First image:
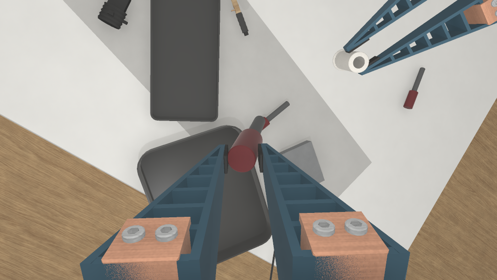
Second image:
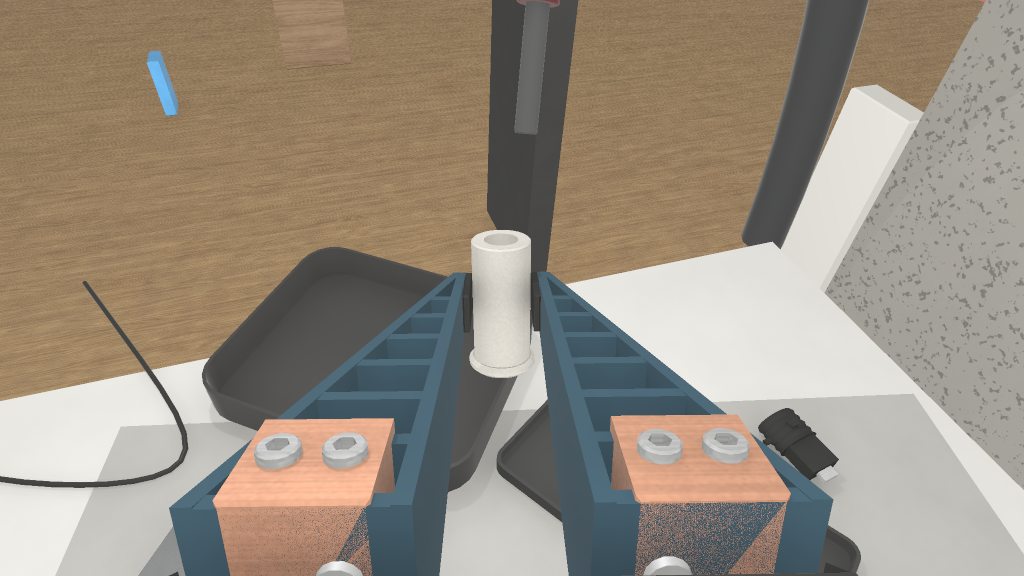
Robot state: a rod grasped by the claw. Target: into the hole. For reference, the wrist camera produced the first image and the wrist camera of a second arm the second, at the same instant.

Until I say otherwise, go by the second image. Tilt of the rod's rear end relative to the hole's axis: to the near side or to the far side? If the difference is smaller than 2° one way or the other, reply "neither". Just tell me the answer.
far side

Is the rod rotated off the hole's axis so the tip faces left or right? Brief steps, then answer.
Tip at x=525, y=133
30 mm back along its center line: x=533, y=53
If it were straight, that would be at x=526, y=53
The difference has a component of 7.1 px right
At about 2.63 px/mm, that's 7.1 / 2.63 = 2.7 mm
Its rear end leans asin(2.7 / 30) = 5° that way, so its tip points left
So: left

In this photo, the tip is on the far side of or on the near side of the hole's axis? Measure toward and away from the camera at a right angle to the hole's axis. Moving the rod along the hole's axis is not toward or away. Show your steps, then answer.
The second image: tip at x=525, y=133, hole at x=501, y=239
The first image: tip at x=259, y=121, hole at x=358, y=62
Let g be the gap along the axis, d the offset away from the second image's camera, and s the offset to the right in the second image
s ≈ 7.8 mm
In the second image it looks 41.8 mm out along the axis: 0.94 g + 0.35 d - 0.01 s = 41.8
In the first image it looks -62.3 mm out along the axis: 0.37 g - 0.68 d - 0.64 s = -62.3
Solving: g = 11.0 mm, d = 90.2 mm
So: far side
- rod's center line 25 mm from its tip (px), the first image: x=255, y=130
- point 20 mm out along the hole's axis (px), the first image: x=369, y=64
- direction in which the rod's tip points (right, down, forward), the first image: [0.17, -0.33, 0.93]
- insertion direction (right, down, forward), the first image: [-0.02, -0.31, 0.95]
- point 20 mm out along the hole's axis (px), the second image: x=500, y=166
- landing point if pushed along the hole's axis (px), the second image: x=525, y=161
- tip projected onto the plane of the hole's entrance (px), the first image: x=258, y=117

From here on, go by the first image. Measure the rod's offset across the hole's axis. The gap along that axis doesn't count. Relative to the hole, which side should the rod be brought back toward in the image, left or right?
Right

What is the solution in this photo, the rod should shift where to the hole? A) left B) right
B

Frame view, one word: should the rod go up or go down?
up

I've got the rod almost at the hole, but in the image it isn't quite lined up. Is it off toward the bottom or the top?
bottom
